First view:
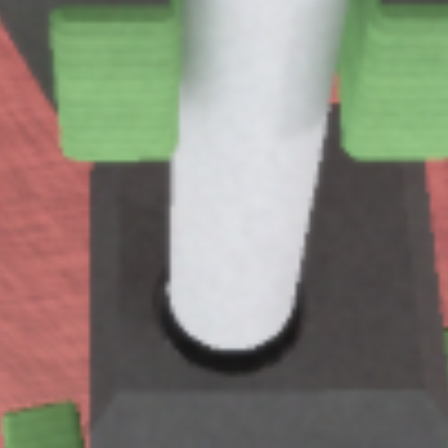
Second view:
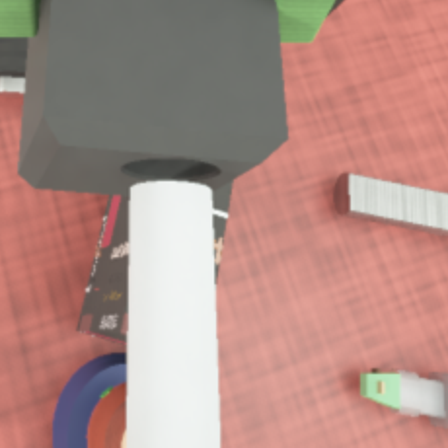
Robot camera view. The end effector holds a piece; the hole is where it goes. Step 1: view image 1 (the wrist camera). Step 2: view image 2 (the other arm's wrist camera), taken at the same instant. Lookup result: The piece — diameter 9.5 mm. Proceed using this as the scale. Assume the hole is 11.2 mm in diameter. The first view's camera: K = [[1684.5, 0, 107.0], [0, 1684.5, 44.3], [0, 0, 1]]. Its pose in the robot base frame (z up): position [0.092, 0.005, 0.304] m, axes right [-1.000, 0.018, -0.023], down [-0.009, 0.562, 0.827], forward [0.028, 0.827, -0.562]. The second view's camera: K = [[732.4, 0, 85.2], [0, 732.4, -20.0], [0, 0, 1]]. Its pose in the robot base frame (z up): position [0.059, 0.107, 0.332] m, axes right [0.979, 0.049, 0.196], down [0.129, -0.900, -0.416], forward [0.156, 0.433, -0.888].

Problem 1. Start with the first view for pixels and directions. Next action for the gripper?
It's lined up and straight, so guide it straight in.
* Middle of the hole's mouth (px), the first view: x=230, y=303
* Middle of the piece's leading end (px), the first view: x=231, y=290
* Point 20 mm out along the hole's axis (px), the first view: x=242, y=182
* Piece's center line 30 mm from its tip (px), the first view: x=252, y=89
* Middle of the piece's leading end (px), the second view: x=170, y=190
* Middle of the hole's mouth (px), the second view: x=170, y=170
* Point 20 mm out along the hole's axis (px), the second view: x=172, y=358
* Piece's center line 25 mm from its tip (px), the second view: x=173, y=438
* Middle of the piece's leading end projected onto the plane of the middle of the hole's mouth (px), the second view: x=170, y=170
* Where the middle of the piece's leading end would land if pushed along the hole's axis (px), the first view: x=230, y=303
